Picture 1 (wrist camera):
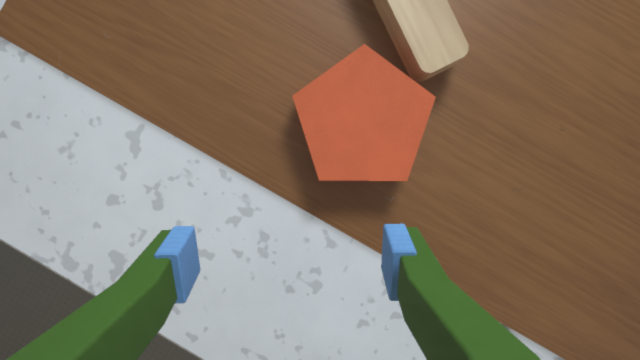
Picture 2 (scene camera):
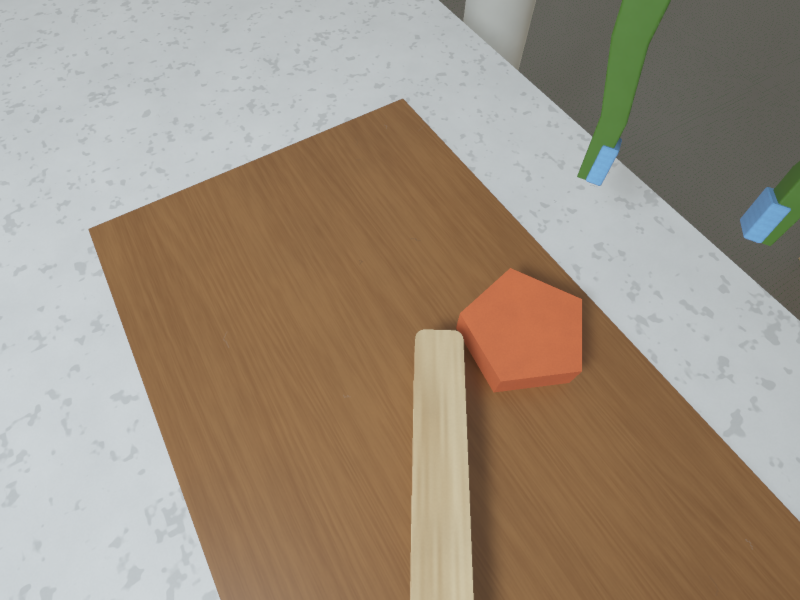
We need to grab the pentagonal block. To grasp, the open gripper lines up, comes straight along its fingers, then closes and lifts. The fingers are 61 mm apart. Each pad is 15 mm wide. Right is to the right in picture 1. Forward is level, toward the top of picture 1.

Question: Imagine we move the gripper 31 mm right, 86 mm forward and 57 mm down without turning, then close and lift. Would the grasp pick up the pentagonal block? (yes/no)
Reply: no

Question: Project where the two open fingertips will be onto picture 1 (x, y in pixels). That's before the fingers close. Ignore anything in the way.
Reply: (300, 40) and (431, 39)

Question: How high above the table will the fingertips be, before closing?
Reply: 29 mm

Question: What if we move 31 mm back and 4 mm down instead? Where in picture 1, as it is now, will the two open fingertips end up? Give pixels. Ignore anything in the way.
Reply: (202, 335) and (379, 332)

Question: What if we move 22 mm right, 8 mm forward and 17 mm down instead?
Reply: (269, 219) and (432, 218)
